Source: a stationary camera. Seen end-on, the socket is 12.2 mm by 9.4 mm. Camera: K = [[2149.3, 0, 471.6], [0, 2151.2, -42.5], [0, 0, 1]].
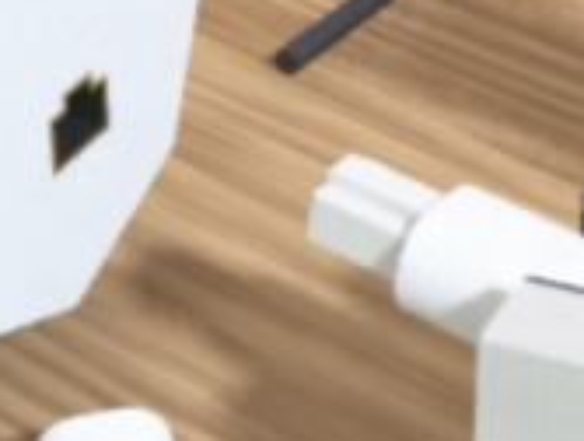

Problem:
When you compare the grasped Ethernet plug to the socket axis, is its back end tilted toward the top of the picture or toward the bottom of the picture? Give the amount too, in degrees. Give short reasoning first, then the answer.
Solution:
Leading end at [334, 196]
20 mm back along its center line: [466, 260]
If it were straight, that would be at [478, 237]
The difference has a component of 25.5 px toward the bottom of the picture
At about 8.14 px/mm, that's 25.5 / 8.14 = 3.1 mm
Its back end leans asin(3.1 / 20) = 9° that way, so its leading end points toward the top of the picture
=> down, 9 degrees
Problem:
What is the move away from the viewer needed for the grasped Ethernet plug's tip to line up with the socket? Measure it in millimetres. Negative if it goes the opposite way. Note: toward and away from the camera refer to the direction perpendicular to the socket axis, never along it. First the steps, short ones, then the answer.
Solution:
Leading end at [334, 196], socket at [80, 124]
Gap along the axis ≈ 37.8 mm
Pushed straight in, it lands at [83, 125]
Its miss has a component of 3.6 px away from the viewer
Scale that way ≈ 3.71 px/mm
Offset = 3.6 / 3.71 = 1.0 mm
=> -1.0
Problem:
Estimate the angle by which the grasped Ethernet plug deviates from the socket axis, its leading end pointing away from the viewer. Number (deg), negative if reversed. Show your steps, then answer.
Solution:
If it were straight, the grasped Ethernet plug would be seen about 68° from end-on
It's seen about 65° from end-on
Its back end leans 68 - 65 = 3° toward the viewer, so its leading end points away from the viewer
=> 3
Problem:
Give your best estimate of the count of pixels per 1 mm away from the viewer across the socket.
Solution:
3.7
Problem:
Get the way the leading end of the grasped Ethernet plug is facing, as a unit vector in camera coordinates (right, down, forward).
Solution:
[-0.84, -0.35, 0.41]
